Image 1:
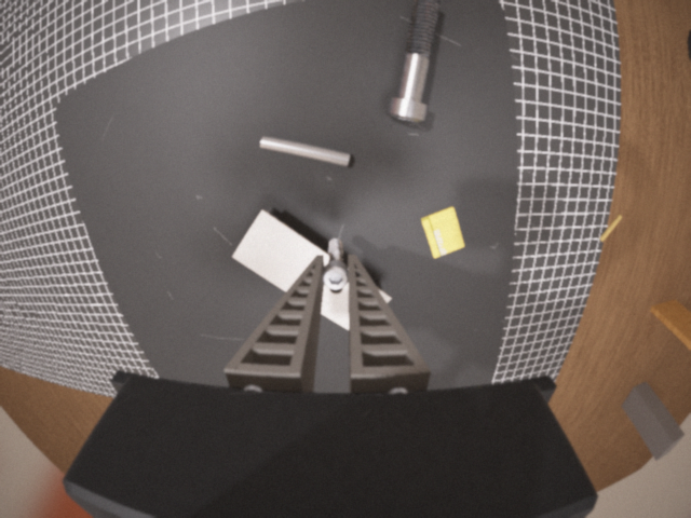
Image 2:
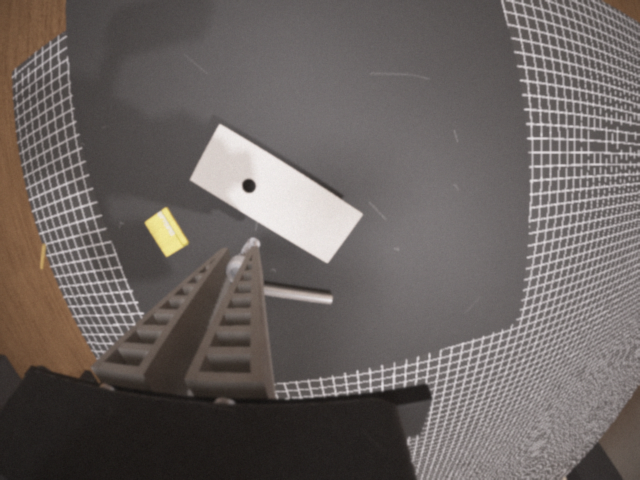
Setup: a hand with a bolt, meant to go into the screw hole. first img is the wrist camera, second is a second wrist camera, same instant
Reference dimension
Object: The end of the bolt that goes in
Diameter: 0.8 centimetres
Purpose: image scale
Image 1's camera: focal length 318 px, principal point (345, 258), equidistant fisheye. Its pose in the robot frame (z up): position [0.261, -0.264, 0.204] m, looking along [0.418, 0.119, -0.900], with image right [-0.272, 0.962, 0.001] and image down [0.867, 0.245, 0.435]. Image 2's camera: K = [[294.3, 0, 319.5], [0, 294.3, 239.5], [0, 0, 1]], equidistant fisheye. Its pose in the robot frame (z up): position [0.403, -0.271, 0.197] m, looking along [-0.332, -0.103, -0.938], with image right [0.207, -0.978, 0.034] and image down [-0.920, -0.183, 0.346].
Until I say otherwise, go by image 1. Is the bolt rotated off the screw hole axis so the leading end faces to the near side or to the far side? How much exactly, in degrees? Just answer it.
near side, 1 deg

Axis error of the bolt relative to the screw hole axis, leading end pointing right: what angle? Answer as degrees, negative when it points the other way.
-1

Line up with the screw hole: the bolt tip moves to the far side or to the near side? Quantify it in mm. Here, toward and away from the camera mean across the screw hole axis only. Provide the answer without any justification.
far side, 34.4 mm

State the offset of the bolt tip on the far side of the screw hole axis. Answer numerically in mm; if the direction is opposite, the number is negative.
-34.4
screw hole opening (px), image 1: (336, 288)
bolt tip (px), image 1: (335, 243)
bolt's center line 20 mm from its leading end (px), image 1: (335, 259)
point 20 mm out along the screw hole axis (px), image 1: (335, 305)
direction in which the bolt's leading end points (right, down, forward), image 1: [-0.02, -0.45, 0.89]
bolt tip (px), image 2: (253, 243)
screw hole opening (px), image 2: (248, 186)
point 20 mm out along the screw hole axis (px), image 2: (241, 192)
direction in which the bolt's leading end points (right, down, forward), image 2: [-0.01, -0.33, 0.94]
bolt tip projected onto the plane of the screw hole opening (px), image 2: (255, 239)
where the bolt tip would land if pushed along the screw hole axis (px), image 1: (336, 239)

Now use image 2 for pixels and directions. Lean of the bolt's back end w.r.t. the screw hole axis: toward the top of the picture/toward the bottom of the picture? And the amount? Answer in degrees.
Can't tell exactly from this view: somewhere between 12 deg up and 28 deg down. A closer look or another angle would help.

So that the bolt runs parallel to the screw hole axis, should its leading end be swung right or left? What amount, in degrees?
Unclear from this view: somewhere between 23 deg left and 18 deg right. I'd look again from closer, or from another side.

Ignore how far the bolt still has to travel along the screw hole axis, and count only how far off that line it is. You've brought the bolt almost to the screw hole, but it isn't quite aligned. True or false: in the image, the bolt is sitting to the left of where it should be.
False

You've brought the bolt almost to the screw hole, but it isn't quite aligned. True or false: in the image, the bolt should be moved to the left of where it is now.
True
